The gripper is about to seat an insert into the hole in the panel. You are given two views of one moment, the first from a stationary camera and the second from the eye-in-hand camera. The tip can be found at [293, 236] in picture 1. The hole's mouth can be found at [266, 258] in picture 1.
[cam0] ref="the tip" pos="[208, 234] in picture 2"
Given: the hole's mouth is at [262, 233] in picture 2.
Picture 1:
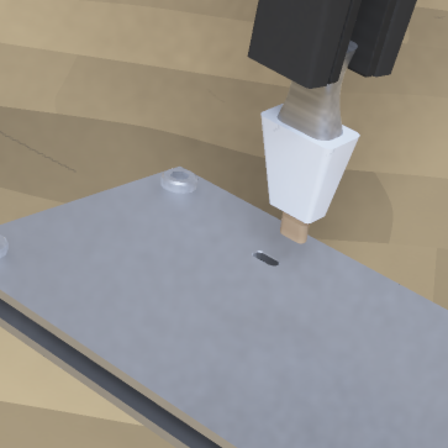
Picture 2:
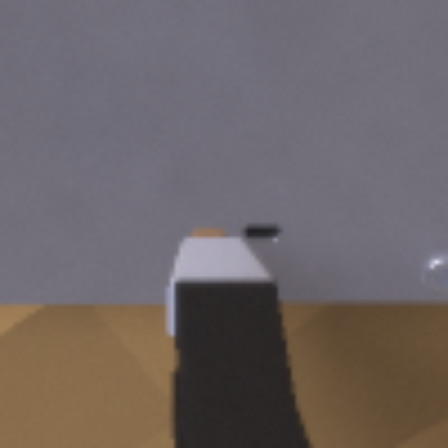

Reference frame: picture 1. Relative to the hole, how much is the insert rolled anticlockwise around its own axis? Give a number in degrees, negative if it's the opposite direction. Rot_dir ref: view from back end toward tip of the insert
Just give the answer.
2.9
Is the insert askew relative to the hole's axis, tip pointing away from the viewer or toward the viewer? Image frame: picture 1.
Away
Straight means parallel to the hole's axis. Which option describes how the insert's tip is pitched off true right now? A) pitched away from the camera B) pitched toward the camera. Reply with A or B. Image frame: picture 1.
A
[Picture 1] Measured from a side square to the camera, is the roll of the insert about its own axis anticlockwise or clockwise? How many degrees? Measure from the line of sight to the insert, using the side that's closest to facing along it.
35.5° clockwise
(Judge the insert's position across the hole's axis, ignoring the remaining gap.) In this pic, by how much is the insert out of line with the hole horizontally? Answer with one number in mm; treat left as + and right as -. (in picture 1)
-3.7 mm
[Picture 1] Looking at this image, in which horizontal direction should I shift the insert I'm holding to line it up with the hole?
To the left.
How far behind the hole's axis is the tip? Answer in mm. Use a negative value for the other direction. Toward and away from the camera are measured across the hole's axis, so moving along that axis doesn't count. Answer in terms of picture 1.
-10.5
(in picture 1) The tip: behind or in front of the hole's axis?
In front
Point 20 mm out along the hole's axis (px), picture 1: [280, 144]
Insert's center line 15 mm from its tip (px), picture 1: [306, 148]
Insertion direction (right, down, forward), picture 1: [-0.13, 0.83, 0.53]
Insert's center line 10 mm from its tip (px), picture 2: [215, 272]
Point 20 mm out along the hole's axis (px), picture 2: [288, 312]
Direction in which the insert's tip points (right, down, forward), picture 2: [-0.03, -0.50, 0.87]
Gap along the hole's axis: 10.0 mm
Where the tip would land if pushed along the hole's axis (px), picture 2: [198, 197]
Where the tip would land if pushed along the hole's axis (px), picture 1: [285, 293]
